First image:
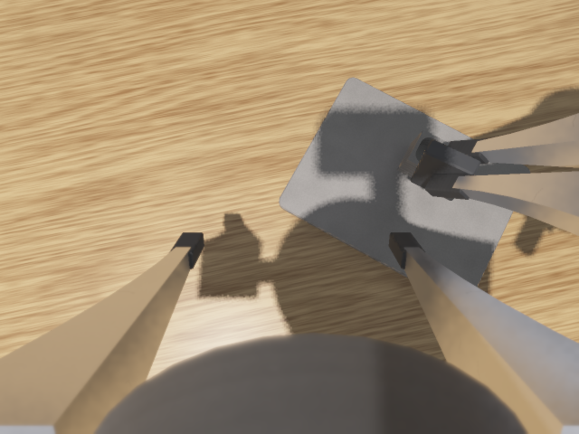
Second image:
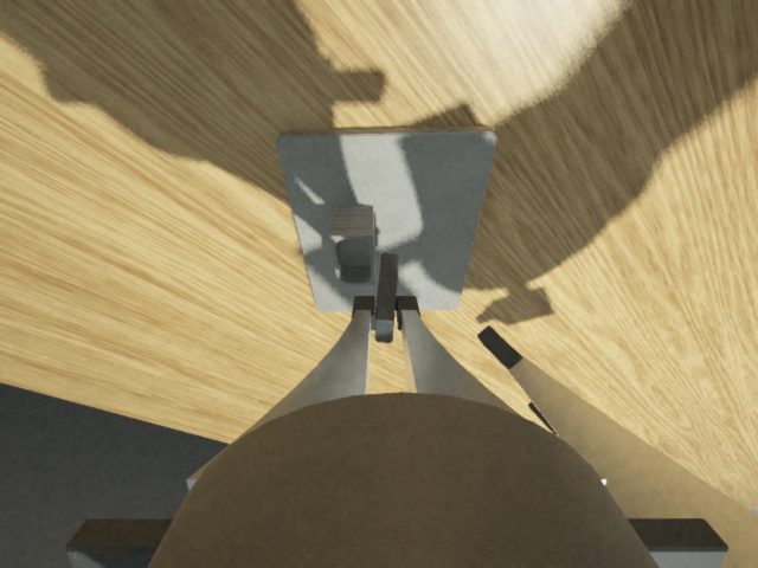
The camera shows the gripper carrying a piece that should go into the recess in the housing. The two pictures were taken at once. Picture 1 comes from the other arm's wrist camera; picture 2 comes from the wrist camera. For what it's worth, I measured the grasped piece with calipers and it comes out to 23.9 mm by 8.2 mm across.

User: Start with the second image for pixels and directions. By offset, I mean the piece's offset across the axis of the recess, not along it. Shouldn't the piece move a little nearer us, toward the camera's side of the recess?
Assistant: No
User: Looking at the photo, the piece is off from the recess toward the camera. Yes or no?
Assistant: Yes
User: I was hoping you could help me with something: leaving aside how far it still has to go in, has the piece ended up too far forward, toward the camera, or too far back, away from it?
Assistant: forward
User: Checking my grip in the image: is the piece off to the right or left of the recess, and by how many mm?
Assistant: Right, 17 mm
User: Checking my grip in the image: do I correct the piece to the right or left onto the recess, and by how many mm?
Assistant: Left, 17 mm
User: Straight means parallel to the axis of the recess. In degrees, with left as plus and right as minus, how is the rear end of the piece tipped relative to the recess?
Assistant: +5°
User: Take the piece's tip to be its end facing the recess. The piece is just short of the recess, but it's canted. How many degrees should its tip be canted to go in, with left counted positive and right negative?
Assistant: +5°
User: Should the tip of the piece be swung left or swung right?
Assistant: It should be swung left.
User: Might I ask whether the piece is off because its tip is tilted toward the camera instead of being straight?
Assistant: Yes
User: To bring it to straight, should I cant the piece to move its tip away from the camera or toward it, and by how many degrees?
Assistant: Tip away from the camera, 10°
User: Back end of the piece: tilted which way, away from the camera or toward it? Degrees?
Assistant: Away from the camera, 10°
